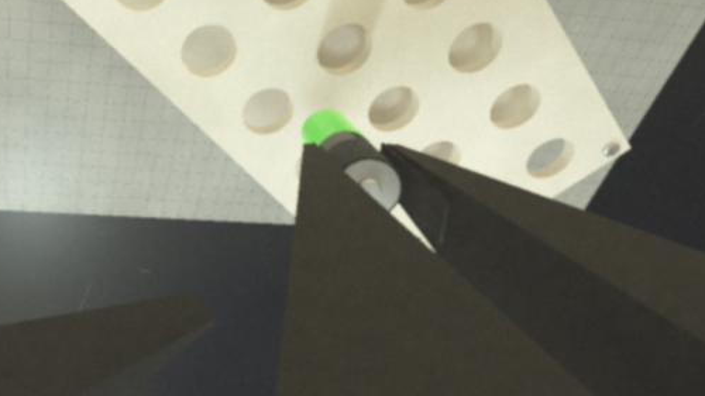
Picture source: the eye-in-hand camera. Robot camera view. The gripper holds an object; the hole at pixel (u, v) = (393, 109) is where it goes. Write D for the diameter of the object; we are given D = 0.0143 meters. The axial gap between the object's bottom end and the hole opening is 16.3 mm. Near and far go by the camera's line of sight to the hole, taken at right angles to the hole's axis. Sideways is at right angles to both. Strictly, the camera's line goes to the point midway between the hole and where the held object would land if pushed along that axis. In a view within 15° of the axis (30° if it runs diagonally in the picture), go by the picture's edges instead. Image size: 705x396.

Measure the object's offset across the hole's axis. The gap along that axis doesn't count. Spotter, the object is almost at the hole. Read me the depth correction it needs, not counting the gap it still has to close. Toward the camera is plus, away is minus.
-21 mm

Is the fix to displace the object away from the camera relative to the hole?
Yes

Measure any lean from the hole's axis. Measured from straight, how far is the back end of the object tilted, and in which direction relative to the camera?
20°, toward the camera

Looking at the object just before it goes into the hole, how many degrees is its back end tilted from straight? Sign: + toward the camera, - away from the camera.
+20°

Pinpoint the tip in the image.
[325, 133]

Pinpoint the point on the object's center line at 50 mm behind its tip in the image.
[367, 189]

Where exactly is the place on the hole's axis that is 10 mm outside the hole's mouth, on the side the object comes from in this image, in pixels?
[408, 125]

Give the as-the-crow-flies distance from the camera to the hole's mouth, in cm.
20.8 cm

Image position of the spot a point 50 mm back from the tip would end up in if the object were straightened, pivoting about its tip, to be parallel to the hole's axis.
[405, 247]

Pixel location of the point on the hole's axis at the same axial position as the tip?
[418, 135]
